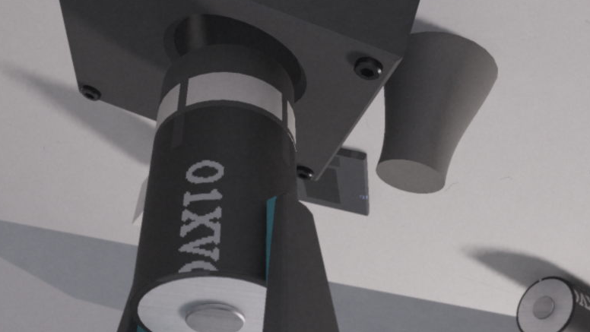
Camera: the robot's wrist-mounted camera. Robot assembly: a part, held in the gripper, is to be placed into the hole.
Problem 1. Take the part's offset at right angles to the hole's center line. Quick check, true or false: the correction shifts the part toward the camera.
True

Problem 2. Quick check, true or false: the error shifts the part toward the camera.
False

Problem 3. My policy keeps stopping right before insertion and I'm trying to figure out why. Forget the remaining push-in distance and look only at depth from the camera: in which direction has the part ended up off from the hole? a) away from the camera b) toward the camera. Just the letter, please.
a

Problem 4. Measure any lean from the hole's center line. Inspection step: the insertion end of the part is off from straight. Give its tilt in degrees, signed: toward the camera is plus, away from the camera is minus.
-19.6°

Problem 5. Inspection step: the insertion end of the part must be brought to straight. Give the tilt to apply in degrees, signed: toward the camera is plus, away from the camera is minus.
19.6°

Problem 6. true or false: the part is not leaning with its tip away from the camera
false

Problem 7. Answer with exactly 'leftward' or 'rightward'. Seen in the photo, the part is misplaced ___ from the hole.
rightward

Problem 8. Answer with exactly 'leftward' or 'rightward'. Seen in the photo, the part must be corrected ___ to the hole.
leftward

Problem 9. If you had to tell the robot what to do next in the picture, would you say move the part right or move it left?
I'd say move it left.

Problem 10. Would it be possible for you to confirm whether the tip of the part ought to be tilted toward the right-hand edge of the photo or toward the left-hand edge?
It ought to be tilted toward the right-hand edge.
